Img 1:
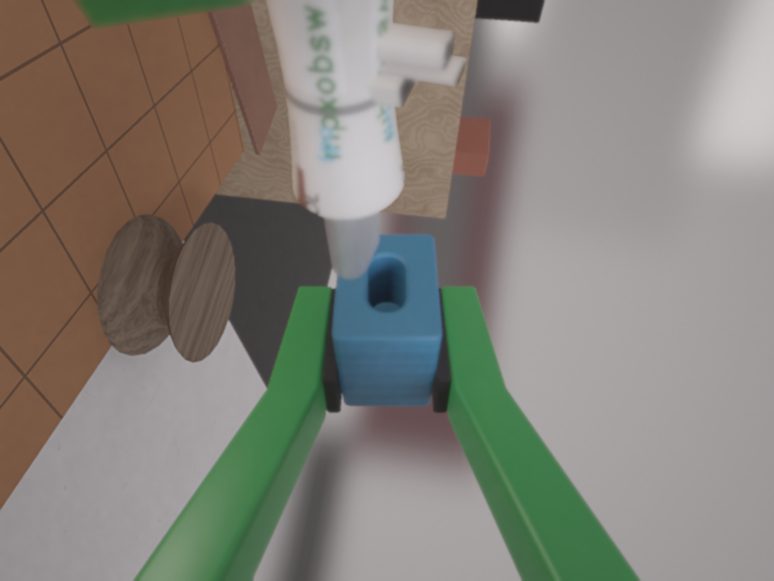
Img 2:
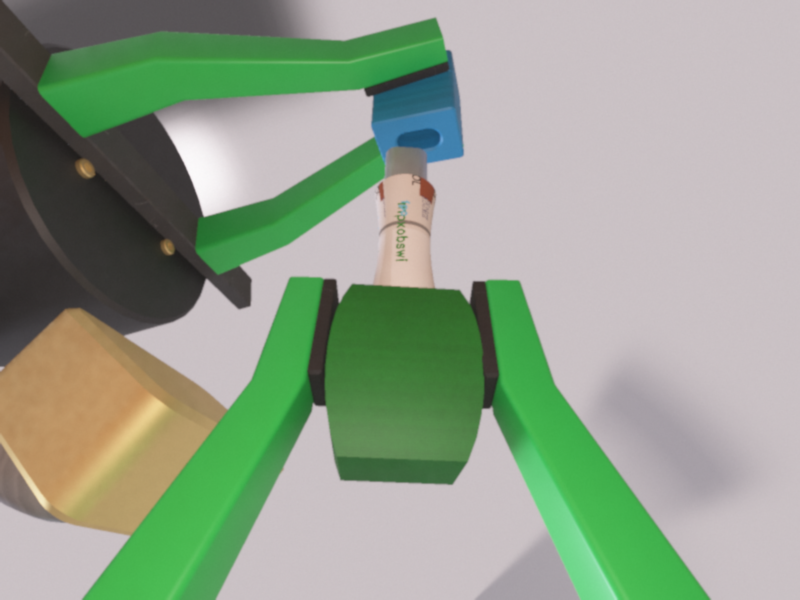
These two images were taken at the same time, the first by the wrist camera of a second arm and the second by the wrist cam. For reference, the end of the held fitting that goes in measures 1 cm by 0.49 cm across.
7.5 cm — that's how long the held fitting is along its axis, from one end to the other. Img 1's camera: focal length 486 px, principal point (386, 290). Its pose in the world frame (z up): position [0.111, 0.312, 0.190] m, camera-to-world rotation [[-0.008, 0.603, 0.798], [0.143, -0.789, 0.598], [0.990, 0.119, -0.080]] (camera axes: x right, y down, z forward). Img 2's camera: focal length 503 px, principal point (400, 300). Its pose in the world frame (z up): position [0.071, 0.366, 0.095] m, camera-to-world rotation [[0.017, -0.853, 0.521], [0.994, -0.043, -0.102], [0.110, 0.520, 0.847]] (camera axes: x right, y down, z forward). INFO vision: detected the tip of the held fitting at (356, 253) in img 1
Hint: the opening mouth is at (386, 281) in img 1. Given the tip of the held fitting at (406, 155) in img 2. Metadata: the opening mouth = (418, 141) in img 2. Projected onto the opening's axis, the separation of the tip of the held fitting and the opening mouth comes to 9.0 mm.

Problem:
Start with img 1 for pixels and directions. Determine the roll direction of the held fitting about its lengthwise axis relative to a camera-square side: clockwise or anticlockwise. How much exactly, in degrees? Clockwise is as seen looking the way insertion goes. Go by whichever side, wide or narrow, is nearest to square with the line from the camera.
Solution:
25° clockwise
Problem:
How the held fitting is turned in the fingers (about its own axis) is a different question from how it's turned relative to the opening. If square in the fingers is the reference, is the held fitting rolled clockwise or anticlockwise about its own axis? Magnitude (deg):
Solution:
4° clockwise
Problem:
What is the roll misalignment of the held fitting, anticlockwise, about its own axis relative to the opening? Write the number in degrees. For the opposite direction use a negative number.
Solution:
-18
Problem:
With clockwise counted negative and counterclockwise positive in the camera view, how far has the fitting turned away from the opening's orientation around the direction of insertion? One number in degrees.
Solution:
-18°
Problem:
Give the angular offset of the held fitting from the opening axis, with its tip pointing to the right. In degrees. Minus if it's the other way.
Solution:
+1
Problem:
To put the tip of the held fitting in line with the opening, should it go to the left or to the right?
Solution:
Right
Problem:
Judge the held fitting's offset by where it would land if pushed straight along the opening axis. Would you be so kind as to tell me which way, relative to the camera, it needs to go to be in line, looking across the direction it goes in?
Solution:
Away from the camera
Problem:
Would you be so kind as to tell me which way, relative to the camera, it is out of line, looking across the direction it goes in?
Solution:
Toward the camera
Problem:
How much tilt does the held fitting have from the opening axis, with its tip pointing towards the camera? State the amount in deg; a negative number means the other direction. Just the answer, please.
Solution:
0
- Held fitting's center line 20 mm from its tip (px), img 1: (344, 132)
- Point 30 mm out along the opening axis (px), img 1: (386, 113)
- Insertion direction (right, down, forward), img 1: [0.00, 0.60, 0.80]
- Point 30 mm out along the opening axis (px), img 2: (419, 232)
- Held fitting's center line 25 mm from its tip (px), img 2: (404, 234)
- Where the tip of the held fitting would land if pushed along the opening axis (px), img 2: (406, 129)
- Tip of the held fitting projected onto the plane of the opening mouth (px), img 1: (359, 291)
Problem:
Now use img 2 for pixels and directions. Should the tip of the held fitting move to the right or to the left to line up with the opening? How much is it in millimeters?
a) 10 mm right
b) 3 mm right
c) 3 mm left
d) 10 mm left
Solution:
b
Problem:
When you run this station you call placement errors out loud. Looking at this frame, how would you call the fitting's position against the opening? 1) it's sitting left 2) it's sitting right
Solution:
1
